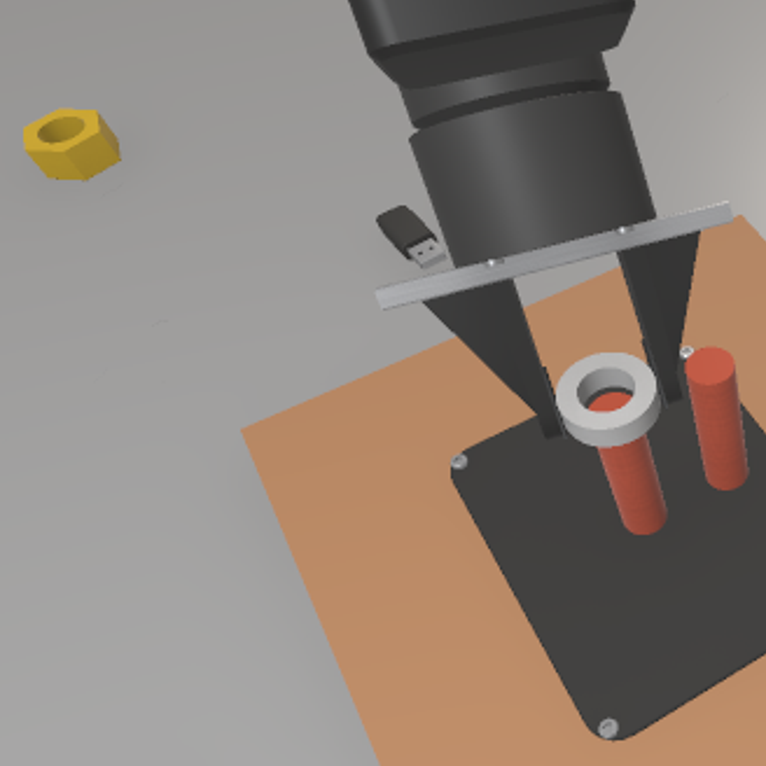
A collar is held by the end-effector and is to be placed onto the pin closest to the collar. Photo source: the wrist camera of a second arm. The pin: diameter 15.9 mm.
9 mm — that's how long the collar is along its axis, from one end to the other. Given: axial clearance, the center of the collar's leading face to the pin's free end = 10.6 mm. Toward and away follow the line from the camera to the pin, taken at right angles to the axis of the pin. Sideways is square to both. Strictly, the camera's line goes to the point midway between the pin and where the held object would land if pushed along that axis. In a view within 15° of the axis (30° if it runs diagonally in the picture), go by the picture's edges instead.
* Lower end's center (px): [611, 408]
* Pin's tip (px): [613, 412]
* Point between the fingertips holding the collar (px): [615, 418]
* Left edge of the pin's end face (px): [587, 419]
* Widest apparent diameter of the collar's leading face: 99 px
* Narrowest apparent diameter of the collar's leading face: 75 px
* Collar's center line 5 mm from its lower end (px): [608, 397]
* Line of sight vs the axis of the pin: 39.4 degrees
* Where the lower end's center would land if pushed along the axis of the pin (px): [618, 429]
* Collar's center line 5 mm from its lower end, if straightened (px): [608, 397]
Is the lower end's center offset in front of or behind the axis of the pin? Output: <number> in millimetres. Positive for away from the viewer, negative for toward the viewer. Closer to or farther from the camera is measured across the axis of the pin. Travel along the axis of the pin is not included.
-7.0
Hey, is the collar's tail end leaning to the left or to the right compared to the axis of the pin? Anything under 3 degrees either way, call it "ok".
ok
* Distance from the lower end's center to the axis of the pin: 7.0 mm
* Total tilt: 0.2 degrees
